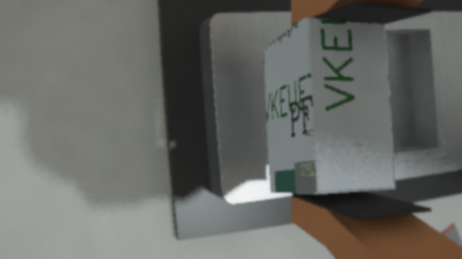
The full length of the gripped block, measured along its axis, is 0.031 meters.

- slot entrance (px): (408, 90)
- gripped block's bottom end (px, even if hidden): (301, 119)
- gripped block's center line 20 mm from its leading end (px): (332, 110)
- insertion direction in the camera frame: [-0.41, 0.00, 0.91]
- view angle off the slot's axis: 33°
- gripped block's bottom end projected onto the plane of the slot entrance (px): (281, 119)
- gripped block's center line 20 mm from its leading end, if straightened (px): (335, 120)
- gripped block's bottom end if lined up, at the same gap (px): (434, 88)
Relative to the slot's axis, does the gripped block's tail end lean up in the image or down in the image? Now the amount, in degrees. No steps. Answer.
7° up
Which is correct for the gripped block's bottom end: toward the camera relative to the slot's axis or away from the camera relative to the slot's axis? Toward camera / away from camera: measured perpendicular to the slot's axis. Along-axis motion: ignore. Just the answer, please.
toward
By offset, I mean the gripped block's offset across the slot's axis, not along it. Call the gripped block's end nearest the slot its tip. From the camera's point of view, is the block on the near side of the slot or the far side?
The near side.
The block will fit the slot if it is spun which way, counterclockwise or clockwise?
counterclockwise
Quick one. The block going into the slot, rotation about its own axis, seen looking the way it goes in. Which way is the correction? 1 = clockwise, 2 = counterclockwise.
2
